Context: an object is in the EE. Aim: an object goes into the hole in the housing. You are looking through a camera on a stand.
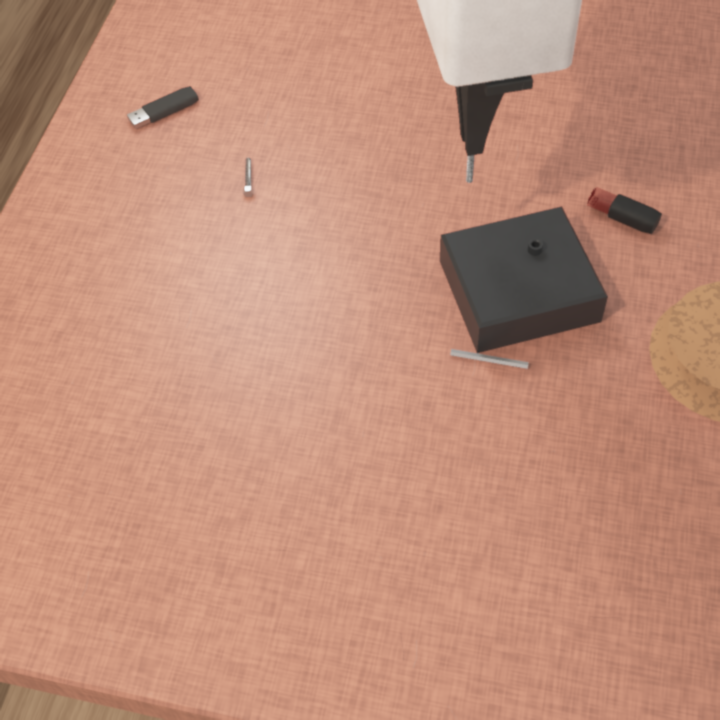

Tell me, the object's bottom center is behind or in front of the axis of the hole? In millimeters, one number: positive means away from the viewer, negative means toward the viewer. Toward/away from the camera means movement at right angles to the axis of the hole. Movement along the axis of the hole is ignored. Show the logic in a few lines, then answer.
Bottom at (469, 180), hole at (535, 243)
Gap along the axis ≈ 33.0 mm
Pushed straight in, it lands at (466, 219)
Its miss has a component of 17.7 px away from the viewer
Scale that way ≈ 1.29 px/mm
Offset = 17.7 / 1.29 = 13.7 mm
=> 13.7
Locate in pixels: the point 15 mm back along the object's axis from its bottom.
(470, 162)
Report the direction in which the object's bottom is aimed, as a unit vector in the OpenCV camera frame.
[0.04, 0.56, 0.83]
